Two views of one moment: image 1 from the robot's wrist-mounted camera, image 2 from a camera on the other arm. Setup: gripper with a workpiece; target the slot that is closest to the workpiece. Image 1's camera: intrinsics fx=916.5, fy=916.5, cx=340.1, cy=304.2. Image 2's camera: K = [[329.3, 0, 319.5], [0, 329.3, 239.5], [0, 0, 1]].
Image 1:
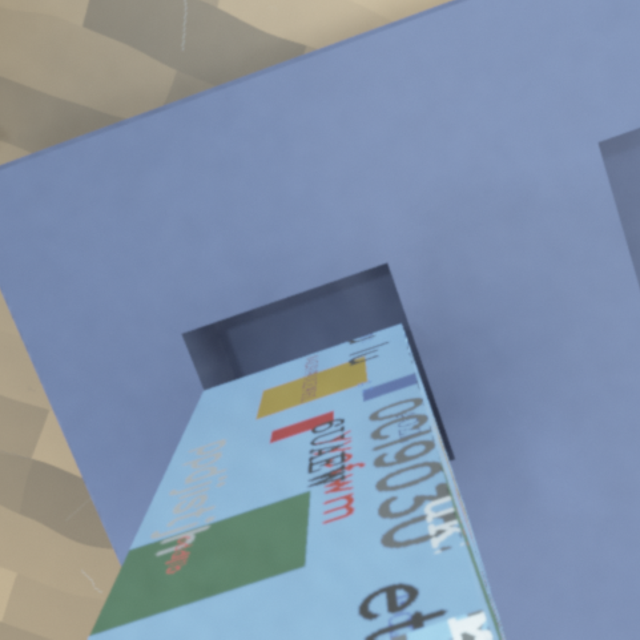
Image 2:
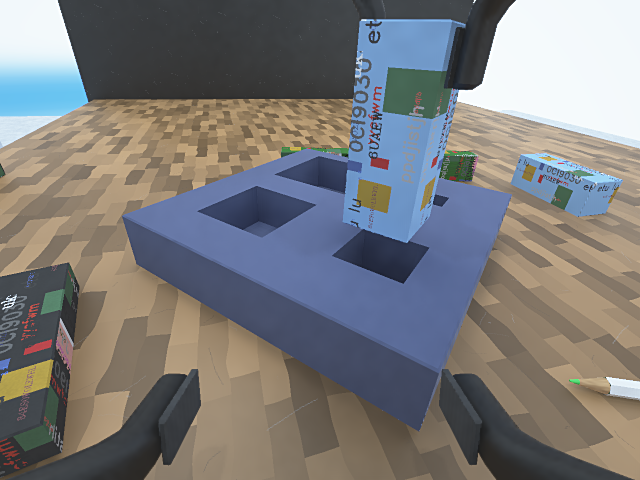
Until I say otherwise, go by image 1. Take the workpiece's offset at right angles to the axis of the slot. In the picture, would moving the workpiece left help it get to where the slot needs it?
Yes
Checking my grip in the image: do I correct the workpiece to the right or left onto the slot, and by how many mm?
Left, 3 mm
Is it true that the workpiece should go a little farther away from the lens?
No
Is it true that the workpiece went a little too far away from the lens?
Yes
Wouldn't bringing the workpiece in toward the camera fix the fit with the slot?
Yes
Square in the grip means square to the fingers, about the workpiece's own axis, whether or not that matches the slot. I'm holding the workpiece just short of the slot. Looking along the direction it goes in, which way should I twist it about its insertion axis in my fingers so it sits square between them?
Clockwise
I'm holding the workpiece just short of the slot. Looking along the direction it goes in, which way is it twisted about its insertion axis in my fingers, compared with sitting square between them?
Counterclockwise
